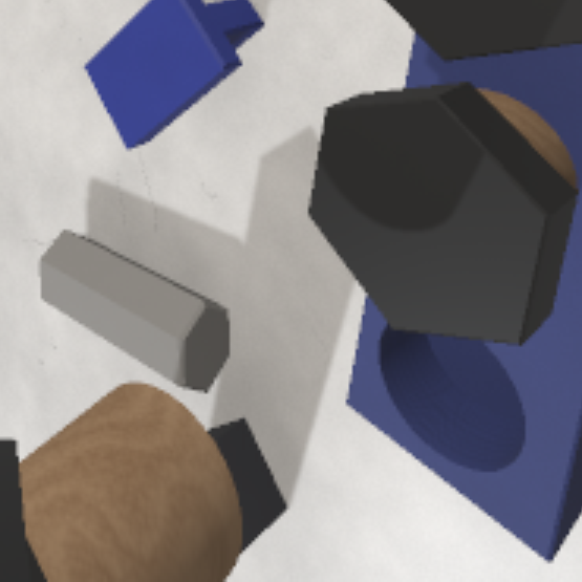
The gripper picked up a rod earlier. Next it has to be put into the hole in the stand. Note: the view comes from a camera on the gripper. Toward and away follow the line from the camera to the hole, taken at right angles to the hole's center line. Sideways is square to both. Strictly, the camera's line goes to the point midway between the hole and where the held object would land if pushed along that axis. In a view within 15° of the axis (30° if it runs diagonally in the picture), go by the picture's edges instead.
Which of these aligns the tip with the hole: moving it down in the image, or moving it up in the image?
down

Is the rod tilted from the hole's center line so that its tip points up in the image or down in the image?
up

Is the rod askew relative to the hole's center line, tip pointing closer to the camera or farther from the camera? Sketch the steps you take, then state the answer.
If it were straight, the rod would be seen about 54° from end-on
It's seen about 48° from end-on
Its rear end leans 54 - 48 = 6° closer to the camera, so its tip points farther from the camera
=> farther

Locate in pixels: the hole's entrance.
[447, 388]

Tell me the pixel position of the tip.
[169, 473]

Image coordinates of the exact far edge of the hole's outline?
[406, 421]

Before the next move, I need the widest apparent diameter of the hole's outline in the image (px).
188 px

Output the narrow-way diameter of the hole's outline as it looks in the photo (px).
110 px

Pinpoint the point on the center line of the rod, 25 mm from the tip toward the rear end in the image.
[78, 564]

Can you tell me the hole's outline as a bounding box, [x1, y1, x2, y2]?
[378, 310, 525, 471]
